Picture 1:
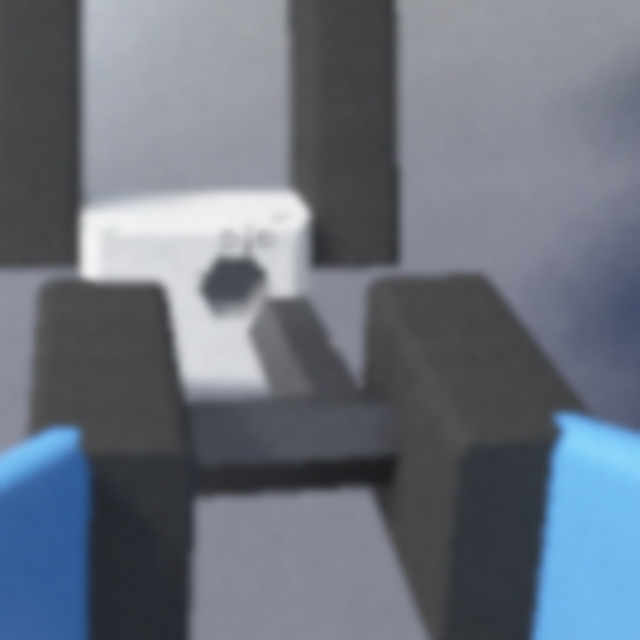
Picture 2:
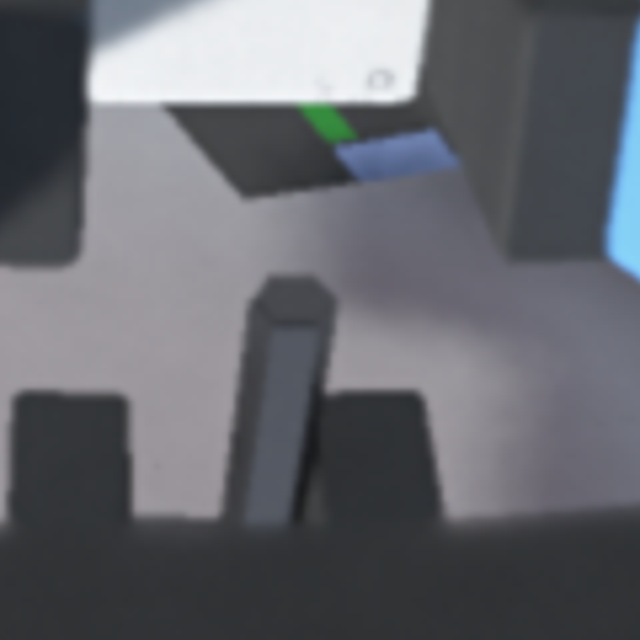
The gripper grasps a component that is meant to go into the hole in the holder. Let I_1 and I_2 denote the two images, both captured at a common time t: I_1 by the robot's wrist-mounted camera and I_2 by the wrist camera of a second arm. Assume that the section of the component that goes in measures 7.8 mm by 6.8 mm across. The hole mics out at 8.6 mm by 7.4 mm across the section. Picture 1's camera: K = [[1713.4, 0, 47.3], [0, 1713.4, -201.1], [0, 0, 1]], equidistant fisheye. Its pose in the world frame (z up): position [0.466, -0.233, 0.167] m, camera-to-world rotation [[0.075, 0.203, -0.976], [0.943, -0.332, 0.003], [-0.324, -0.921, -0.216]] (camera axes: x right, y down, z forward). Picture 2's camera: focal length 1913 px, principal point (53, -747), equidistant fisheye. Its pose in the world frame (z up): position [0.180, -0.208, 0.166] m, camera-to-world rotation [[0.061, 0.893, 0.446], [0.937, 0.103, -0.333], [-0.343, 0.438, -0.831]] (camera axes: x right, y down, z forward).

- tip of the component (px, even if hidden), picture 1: (285, 328)
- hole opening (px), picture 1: (234, 287)
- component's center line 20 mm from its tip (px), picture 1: (313, 385)
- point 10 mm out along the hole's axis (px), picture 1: (243, 308)
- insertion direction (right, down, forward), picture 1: [0.02, 0.06, 1.00]
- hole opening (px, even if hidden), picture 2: (290, 56)
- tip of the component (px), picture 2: (294, 296)
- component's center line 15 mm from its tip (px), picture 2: (277, 414)
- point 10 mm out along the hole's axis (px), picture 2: (278, 153)
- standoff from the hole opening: 24.8 mm
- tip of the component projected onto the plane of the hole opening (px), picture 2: (325, 67)
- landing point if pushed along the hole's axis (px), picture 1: (258, 273)
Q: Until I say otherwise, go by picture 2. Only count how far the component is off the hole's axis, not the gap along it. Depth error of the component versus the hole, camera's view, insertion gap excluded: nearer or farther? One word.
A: nearer
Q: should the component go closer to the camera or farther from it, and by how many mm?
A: farther from the camera, 1.1 mm
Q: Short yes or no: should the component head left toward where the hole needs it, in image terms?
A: Yes
